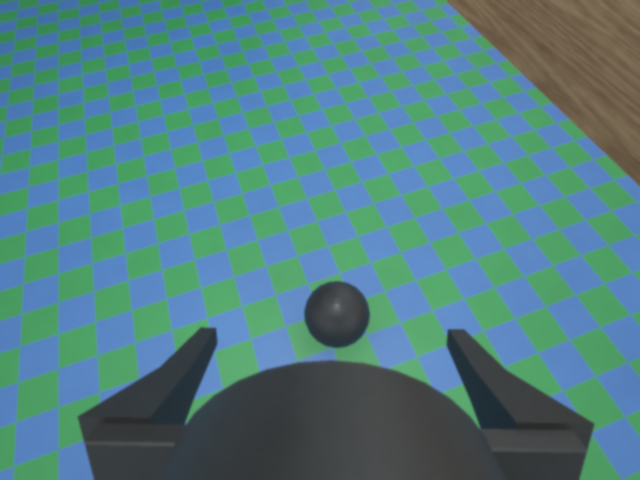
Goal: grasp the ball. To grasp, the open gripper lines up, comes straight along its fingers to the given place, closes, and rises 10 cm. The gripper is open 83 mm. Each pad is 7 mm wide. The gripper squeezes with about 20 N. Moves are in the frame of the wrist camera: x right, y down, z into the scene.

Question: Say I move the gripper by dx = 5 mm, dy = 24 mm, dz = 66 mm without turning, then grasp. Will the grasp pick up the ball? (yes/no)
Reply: no

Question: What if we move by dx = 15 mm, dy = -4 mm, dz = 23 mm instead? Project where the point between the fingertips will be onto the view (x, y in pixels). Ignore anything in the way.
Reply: (365, 312)

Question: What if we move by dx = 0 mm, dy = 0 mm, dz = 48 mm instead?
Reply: (328, 310)

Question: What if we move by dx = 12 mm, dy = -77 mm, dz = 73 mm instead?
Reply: (349, 163)
